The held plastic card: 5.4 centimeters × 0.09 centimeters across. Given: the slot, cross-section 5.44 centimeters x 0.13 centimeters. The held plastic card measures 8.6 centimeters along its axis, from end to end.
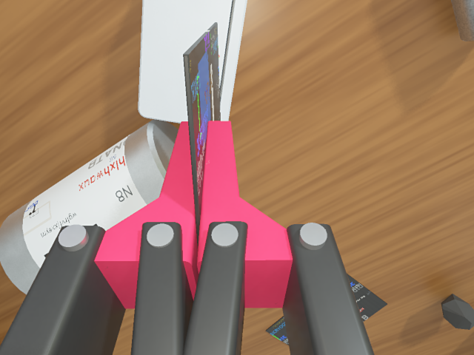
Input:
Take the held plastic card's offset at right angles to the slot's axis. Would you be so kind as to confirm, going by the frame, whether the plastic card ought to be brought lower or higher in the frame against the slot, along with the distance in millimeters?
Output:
Higher, 9.8 mm
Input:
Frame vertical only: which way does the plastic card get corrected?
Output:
Toward the top
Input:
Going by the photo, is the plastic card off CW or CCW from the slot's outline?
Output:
It's off 10° CCW.
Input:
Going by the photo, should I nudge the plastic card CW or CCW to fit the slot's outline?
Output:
Nudge it 10° CW.
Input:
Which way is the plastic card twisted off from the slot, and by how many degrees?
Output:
Counterclockwise, 10°
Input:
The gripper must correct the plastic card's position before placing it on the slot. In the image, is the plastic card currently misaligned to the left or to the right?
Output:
To the left
